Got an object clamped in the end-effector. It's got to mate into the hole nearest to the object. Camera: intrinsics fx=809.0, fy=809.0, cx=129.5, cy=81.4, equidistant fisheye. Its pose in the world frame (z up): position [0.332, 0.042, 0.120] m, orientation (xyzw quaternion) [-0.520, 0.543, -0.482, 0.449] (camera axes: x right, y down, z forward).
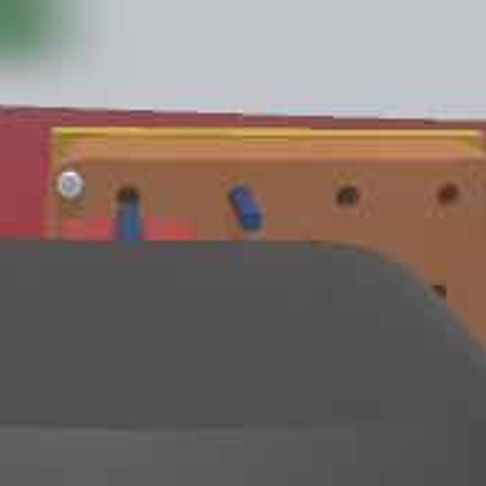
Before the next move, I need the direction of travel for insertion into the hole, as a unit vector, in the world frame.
[1.00, -0.06, 0.00]
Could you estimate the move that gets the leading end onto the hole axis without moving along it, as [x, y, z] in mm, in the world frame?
[0.0, 0.0, 0.1]
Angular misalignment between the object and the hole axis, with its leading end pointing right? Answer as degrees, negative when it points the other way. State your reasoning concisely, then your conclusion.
Leading end at (127, 214)
10 mm back along its center line: (127, 229)
If it were straight, that would be at (127, 229)
The difference has a component of 0.1 px right
At about 5.41 px/mm, that's 0.1 / 5.41 = 0.0 mm
Its back end leans asin(0.0 / 10) = 0° that way
Answer: 0
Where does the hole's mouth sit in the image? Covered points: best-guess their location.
(128, 197)
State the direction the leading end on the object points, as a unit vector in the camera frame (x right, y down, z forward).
[0.00, -0.13, 0.99]
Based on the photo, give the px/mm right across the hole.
4.7
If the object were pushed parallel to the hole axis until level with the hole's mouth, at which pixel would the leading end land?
(128, 197)
